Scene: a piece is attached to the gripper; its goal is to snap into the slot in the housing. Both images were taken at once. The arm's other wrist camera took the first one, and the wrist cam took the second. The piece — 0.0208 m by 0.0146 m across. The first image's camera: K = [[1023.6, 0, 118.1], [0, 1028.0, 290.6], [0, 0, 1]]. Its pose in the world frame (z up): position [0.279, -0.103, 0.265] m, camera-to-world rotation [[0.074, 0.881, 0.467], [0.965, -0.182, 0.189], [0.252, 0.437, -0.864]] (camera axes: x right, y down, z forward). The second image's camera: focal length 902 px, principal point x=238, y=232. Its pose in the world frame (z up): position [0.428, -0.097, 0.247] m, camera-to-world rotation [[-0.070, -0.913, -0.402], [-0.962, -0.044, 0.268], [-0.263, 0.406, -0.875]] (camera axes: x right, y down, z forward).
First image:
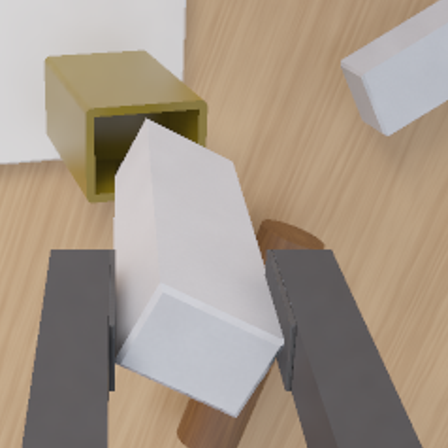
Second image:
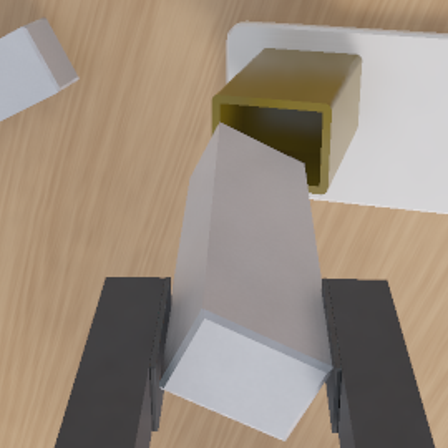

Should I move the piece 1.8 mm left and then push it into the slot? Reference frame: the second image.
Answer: Not yet. That move goes the wrong way. Swing the piece's back end 14.6 degrees left, pivoting on its tip. Turn it 27.1 degrees counterclockwise, as seen from its back end. Move the piece 1.8 mm right. Then push it straight in.

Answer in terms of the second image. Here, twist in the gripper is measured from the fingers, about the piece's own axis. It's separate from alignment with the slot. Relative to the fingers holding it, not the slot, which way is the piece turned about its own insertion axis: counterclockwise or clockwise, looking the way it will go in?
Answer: Clockwise

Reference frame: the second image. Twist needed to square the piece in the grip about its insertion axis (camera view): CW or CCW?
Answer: CCW
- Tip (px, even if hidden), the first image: x=173, y=168
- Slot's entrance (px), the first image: x=146, y=152
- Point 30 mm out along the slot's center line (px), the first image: x=187, y=199
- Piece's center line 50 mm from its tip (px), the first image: x=187, y=266
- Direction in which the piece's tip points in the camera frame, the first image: [0.00, -0.44, 0.90]
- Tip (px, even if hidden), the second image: x=246, y=169
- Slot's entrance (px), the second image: x=269, y=145
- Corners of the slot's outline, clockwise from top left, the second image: x=219, y=103, x=323, y=112, x=319, y=186, x=220, y=176
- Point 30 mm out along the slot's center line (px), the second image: x=235, y=192
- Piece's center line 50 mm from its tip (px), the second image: x=245, y=277
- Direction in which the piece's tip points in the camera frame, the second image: [0.01, -0.43, 0.90]
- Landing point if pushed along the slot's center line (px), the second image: x=262, y=148
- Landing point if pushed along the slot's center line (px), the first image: x=154, y=147
